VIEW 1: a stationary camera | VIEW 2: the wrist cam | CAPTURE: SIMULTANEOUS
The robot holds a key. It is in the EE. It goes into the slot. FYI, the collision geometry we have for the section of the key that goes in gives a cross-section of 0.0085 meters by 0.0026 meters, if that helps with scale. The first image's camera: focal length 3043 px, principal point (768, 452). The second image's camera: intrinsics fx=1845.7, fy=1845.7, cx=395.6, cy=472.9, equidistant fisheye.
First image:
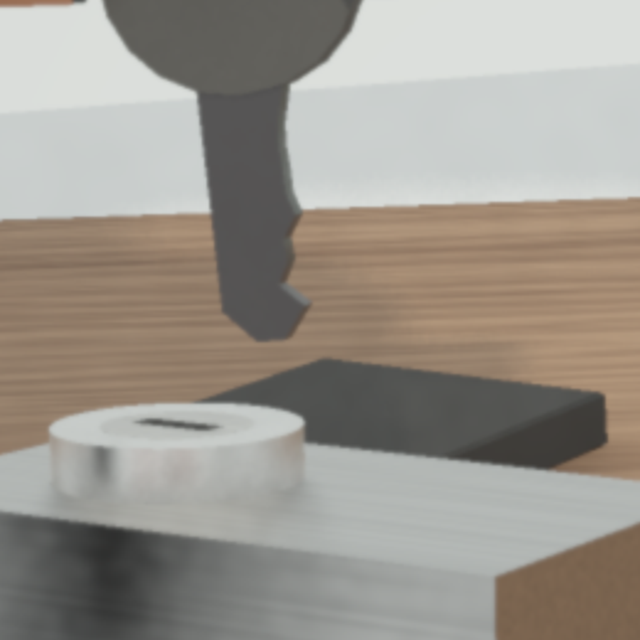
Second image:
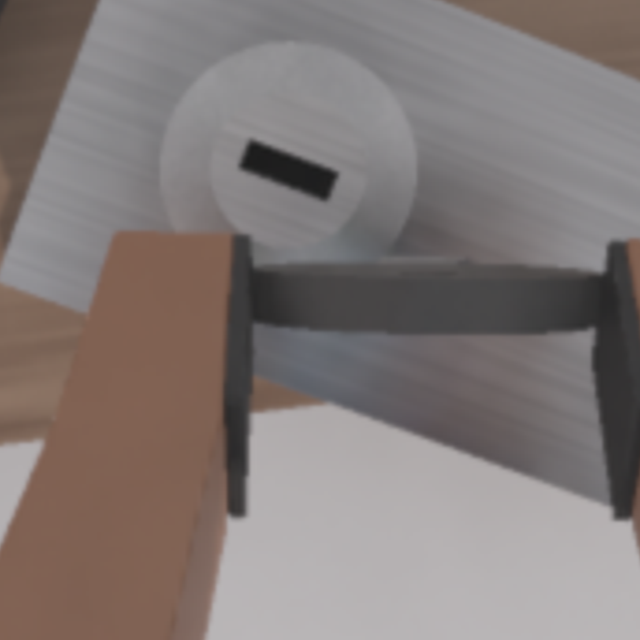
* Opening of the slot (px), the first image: (177, 424)
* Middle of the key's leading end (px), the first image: (274, 339)
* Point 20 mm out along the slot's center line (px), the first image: (171, 215)
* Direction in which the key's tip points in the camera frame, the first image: [0.09, 0.99, 0.14]
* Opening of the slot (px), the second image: (288, 170)
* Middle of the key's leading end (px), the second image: (429, 272)
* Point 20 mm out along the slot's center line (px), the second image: (294, 177)
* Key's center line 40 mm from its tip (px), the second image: (426, 300)
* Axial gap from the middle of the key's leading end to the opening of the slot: 9.8 mm
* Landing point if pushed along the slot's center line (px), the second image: (418, 263)
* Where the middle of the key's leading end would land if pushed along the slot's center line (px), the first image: (277, 445)
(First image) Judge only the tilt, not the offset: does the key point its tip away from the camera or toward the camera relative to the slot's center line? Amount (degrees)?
Toward, 4 deg
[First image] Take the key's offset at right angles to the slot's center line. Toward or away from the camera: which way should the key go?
Away from the camera
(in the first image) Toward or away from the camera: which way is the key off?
Toward the camera
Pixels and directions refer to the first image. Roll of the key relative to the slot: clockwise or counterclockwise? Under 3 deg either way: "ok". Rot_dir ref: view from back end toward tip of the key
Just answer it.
Counterclockwise
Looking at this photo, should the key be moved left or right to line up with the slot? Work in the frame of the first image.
It should be moved left.
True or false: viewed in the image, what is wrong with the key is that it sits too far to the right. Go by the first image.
True
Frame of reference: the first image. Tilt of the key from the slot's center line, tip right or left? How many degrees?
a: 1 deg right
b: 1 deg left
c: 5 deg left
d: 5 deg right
d
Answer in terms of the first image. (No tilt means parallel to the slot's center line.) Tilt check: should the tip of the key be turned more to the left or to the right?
left
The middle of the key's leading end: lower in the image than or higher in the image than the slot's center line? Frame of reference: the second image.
Lower
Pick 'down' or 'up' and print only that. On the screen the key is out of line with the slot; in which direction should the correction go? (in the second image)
up
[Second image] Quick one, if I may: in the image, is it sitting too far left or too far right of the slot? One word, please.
right
